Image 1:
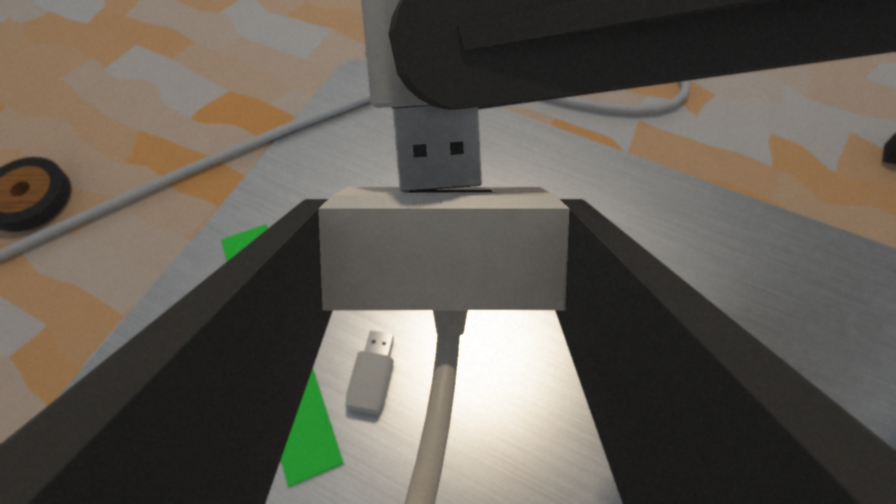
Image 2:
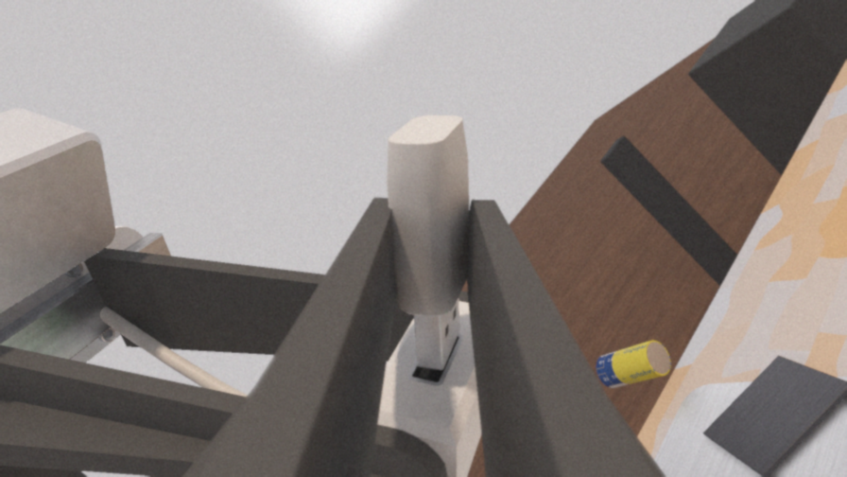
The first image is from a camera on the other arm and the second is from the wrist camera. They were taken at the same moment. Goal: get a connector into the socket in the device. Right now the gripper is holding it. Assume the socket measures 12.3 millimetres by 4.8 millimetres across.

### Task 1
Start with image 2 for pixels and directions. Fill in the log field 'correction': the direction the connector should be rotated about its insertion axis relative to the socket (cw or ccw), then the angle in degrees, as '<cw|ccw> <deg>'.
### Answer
cw 3
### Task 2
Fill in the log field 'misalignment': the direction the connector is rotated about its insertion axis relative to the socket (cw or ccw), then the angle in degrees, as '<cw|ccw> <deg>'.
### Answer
ccw 3
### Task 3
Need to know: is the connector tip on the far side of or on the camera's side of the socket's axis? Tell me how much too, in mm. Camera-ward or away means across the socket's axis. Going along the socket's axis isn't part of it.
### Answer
1.4 mm to the far side
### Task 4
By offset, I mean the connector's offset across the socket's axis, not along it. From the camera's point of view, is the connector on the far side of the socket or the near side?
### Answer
The far side
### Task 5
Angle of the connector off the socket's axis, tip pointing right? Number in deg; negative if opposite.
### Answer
+2
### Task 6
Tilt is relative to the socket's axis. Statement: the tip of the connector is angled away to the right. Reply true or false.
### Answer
true
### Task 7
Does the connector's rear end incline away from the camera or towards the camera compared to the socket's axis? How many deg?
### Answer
5° away
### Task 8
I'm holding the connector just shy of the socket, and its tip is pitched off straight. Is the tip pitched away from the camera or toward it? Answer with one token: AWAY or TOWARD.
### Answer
TOWARD
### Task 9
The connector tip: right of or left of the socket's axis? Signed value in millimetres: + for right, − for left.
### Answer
+0.6
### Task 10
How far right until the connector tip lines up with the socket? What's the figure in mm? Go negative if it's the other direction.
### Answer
-0.6
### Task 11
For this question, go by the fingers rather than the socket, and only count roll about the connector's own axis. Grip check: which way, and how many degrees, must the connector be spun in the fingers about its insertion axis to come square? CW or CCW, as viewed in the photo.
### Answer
CCW 16°
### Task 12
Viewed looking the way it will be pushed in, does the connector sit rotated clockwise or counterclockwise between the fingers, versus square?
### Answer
clockwise
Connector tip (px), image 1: (440, 186)
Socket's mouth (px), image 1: (450, 191)
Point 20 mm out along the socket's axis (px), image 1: (450, 50)
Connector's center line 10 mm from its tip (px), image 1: (435, 118)
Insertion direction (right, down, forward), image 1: [0.00, 0.98, 0.20]
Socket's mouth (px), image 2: (436, 355)
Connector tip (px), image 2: (439, 347)
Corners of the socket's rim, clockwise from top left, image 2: (434, 331), (459, 336), (438, 383), (411, 376)
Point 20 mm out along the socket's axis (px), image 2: (434, 257)
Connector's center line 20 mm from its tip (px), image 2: (433, 244)
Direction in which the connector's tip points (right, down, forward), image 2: [0.06, 0.90, 0.43]
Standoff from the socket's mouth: 0.6 mm
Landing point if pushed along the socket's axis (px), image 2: (439, 350)
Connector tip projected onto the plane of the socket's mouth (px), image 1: (440, 191)
